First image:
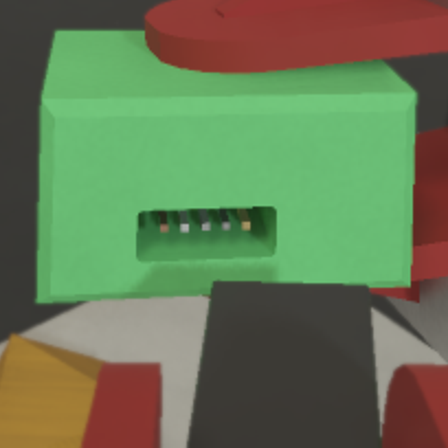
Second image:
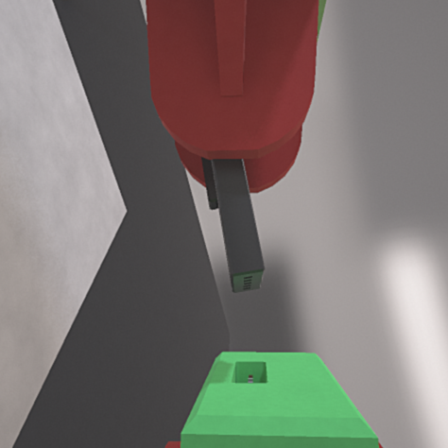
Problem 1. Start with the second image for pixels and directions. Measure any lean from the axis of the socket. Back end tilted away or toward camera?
away
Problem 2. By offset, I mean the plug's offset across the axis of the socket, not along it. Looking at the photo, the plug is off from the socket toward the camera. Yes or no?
Yes
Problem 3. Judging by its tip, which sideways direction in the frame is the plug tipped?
Right
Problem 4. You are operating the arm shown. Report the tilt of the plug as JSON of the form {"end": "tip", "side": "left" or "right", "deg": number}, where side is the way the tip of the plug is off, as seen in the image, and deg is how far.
{"end": "tip", "side": "right", "deg": 10}
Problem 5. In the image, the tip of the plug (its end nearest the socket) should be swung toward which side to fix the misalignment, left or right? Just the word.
left
